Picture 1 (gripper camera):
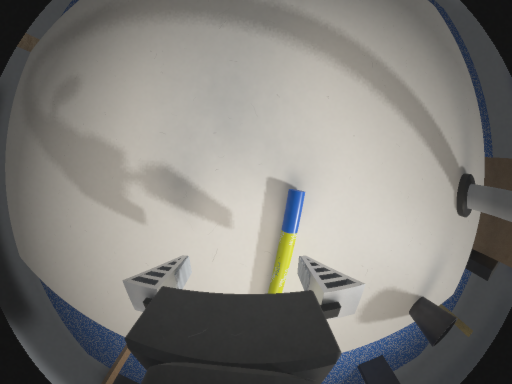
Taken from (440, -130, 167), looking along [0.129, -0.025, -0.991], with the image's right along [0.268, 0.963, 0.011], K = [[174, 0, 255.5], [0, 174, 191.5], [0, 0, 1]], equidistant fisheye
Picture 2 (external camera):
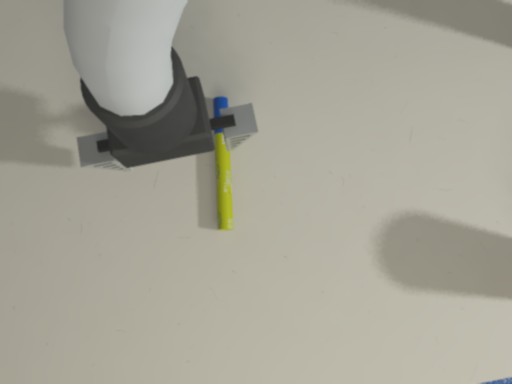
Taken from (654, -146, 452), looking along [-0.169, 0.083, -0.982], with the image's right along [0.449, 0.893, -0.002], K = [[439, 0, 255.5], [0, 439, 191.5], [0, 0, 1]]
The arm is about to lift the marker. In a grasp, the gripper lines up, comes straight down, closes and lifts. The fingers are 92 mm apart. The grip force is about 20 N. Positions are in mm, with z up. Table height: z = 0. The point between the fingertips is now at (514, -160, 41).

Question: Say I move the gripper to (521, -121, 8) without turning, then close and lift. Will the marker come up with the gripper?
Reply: Yes.

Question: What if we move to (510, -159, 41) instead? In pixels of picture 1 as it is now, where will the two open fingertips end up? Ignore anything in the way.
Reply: (190, 260) and (299, 261)

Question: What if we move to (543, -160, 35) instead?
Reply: (204, 286) and (301, 285)

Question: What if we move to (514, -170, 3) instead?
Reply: (194, 248) and (280, 249)
